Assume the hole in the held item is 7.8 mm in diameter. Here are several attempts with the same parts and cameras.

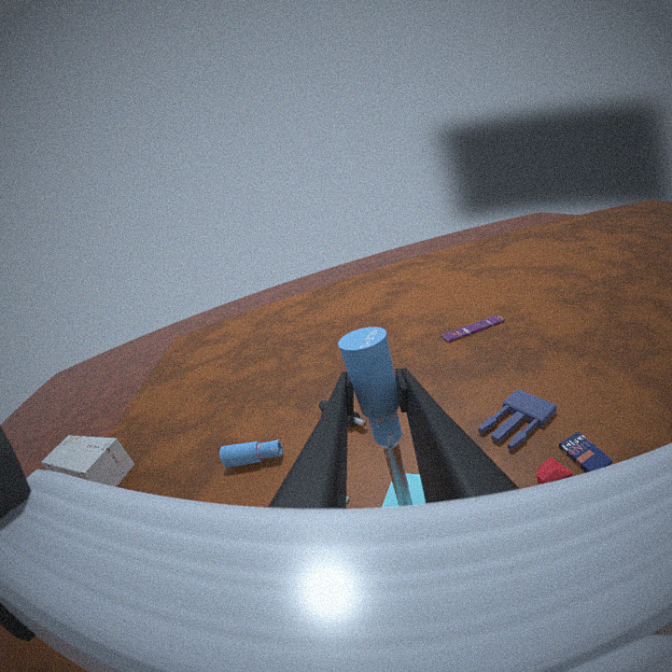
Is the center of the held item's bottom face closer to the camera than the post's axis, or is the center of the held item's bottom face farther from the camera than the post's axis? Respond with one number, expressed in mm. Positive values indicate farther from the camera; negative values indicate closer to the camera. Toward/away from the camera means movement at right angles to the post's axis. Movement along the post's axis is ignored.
0

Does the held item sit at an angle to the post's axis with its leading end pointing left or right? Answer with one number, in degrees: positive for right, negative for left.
0.0
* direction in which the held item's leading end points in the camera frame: [0.27, 0.89, 0.37]
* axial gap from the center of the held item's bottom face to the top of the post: 3 mm

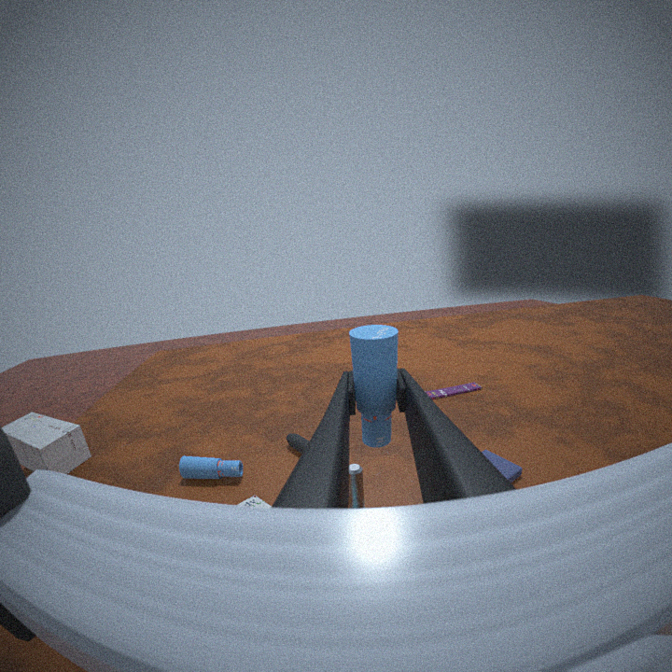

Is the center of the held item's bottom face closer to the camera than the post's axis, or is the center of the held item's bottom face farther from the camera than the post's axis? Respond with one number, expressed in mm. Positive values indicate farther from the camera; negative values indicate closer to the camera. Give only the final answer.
1

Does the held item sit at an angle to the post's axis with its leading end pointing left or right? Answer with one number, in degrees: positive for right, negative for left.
-0.7
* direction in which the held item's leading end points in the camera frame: [0.07, 0.95, 0.30]
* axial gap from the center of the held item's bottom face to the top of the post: 12 mm

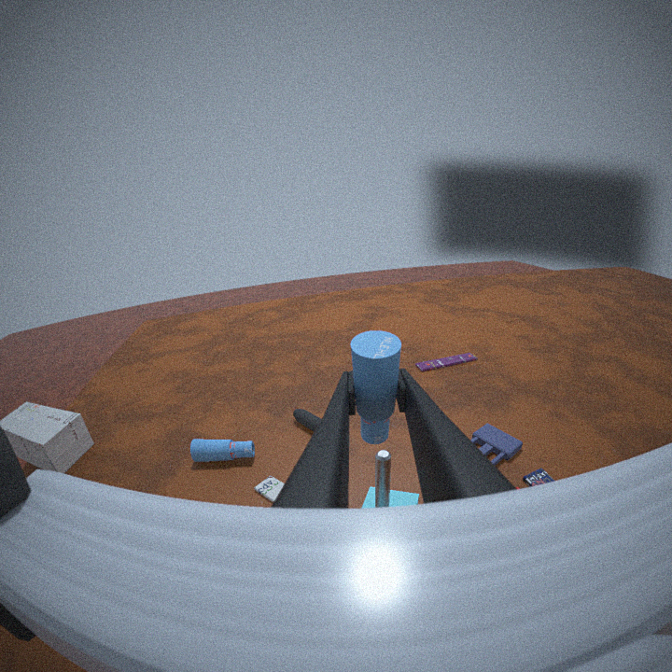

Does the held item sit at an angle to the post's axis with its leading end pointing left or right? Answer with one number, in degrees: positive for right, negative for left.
-1.5
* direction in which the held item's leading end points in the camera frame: [0.06, 0.85, 0.52]
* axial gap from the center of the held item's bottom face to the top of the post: 12 mm

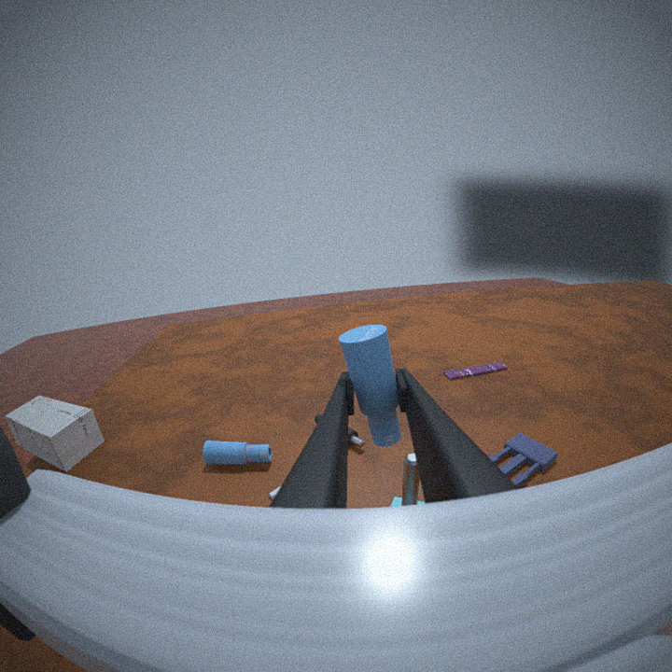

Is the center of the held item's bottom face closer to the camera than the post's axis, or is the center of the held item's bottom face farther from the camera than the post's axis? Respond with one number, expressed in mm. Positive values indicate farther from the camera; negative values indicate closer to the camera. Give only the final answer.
7

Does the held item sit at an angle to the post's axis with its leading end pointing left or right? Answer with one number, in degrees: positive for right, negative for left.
10.0
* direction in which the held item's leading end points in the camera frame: [0.25, 0.93, 0.28]
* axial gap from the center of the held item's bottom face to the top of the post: 4 mm

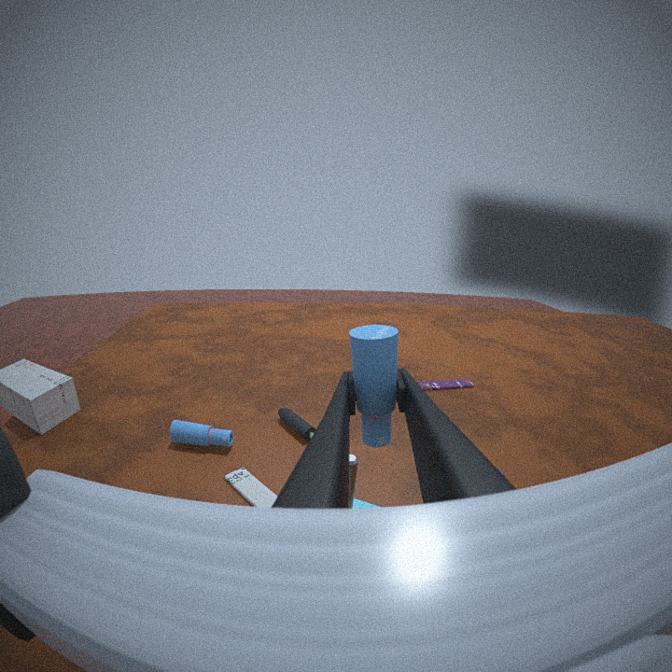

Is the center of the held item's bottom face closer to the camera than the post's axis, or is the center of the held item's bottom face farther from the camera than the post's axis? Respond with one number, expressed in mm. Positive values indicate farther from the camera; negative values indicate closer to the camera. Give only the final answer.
-1

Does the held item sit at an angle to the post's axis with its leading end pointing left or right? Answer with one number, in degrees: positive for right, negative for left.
7.2
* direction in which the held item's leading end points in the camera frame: [0.07, 0.95, 0.30]
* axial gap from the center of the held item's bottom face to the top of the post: 12 mm

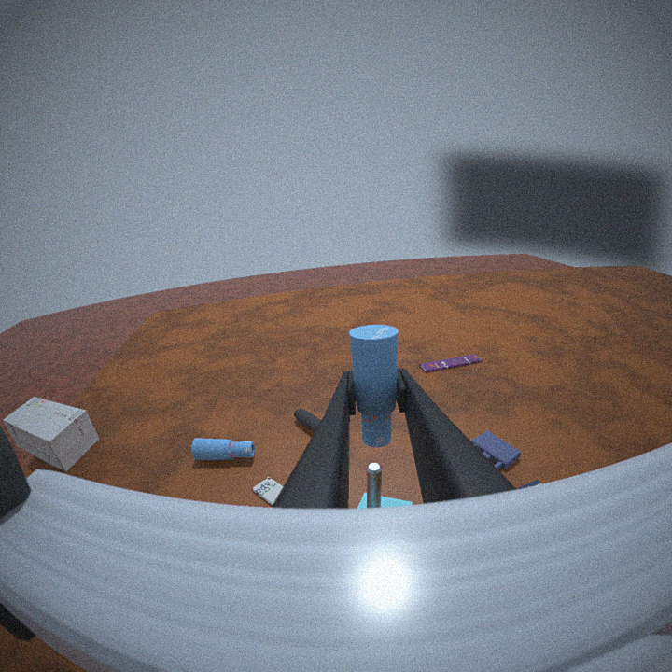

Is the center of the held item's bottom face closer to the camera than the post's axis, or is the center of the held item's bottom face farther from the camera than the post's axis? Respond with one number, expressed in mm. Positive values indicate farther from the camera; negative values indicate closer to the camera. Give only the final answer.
-3

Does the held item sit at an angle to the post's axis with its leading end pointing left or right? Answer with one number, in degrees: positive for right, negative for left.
0.9
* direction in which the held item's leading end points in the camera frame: [0.07, 0.95, 0.30]
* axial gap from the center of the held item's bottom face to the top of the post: 19 mm

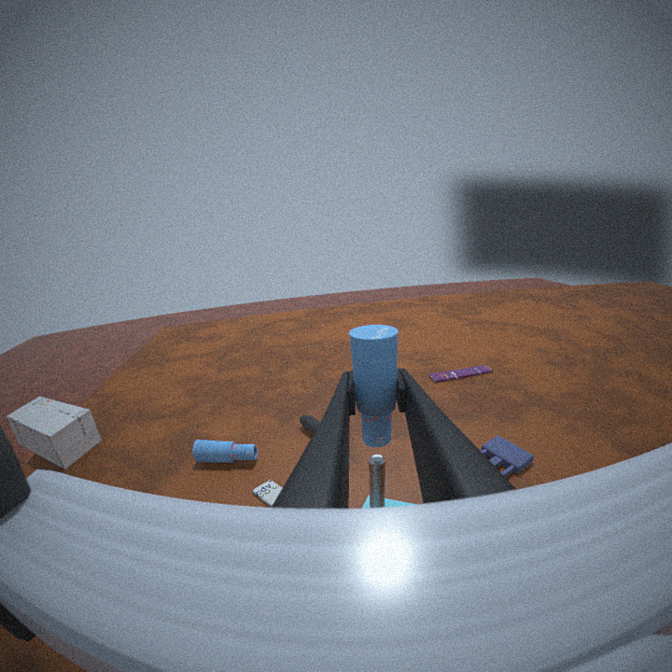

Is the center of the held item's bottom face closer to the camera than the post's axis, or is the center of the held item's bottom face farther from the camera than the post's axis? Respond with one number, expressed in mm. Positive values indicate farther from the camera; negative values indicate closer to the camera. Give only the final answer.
0

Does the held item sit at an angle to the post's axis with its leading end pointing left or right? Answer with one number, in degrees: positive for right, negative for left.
0.0
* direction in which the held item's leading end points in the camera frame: [0.07, 0.95, 0.30]
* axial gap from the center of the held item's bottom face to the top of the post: 10 mm

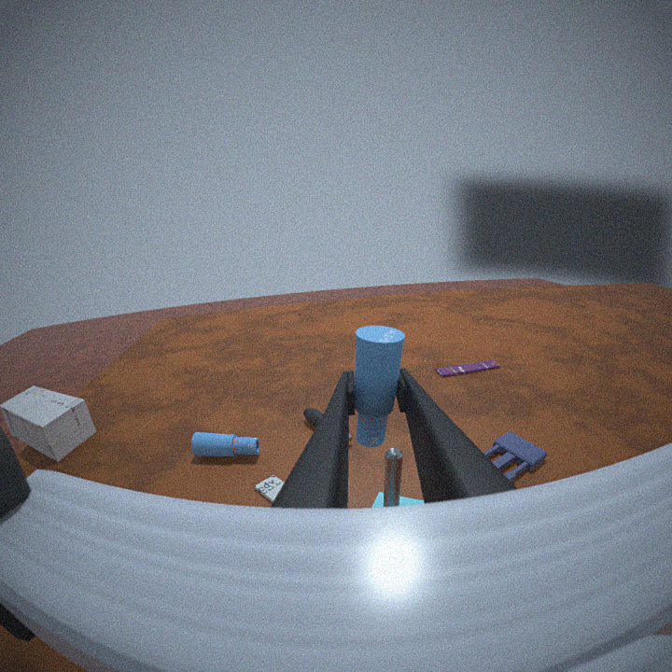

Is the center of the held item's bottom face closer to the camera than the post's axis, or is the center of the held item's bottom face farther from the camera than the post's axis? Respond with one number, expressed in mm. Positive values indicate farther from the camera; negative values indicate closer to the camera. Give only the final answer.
8

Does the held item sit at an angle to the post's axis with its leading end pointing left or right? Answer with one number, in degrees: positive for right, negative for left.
-5.1
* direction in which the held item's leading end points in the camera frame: [-0.03, 0.94, 0.35]
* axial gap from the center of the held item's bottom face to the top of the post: 1 mm
